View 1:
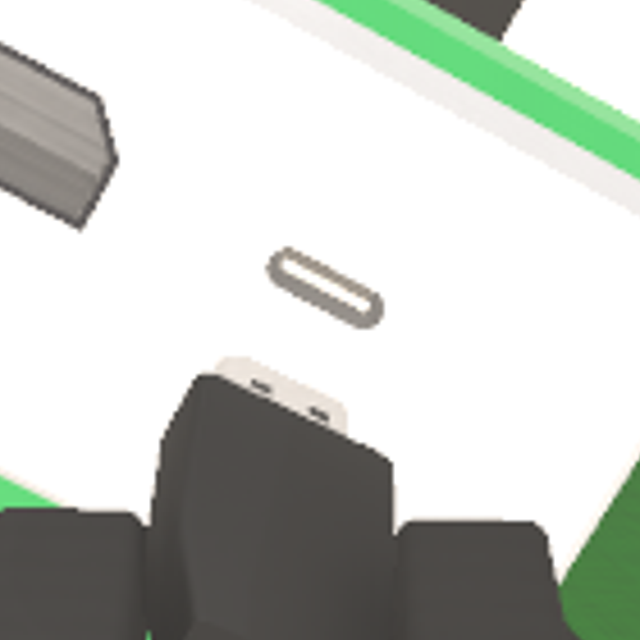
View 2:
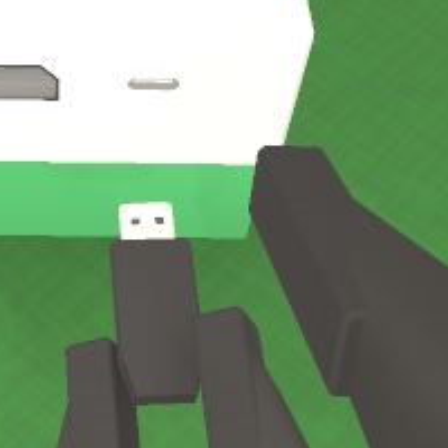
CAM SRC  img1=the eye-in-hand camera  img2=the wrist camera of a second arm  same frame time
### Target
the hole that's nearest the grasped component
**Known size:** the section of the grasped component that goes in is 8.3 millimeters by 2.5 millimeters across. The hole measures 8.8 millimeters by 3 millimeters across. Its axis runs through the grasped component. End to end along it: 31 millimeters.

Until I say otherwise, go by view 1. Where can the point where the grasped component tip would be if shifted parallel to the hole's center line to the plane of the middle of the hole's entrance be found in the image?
[290, 268]
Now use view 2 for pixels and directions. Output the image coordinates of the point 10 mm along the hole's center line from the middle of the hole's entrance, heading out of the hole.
[156, 129]
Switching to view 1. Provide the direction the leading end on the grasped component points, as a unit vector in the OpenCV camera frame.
[-0.02, -0.44, 0.90]
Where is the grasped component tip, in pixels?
[281, 392]
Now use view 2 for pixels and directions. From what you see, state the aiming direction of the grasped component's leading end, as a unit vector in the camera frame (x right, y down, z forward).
[-0.03, -0.81, 0.58]
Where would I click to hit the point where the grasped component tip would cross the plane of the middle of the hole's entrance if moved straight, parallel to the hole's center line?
[137, 83]
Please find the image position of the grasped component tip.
[144, 205]
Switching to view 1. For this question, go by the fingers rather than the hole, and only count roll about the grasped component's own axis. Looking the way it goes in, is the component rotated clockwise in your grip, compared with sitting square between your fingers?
Yes
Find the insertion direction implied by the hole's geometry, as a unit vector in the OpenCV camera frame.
[-0.03, -0.34, 0.94]
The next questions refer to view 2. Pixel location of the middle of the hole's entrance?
[153, 84]
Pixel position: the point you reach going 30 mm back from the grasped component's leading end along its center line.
[165, 395]
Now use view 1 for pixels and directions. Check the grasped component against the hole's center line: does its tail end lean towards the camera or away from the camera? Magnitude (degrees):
Away, 7 degrees
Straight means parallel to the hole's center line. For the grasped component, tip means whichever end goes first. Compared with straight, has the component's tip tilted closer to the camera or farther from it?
Closer to the camera.
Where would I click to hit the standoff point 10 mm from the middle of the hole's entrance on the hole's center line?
[324, 334]
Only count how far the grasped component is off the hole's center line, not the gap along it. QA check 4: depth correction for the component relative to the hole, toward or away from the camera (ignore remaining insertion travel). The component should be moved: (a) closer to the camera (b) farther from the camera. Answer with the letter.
b
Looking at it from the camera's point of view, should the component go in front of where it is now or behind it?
behind
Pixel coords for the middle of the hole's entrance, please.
[325, 288]
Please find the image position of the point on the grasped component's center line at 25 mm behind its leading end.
[267, 622]
